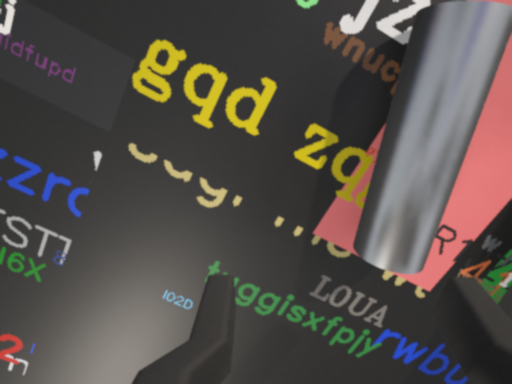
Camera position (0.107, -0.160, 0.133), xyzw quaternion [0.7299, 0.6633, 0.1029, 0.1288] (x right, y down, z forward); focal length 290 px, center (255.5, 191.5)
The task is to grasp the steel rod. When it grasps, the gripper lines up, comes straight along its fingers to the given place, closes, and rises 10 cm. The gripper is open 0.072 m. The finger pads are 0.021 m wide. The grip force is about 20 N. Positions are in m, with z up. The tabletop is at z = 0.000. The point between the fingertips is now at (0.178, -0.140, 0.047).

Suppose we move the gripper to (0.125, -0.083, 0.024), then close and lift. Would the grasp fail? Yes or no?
Yes
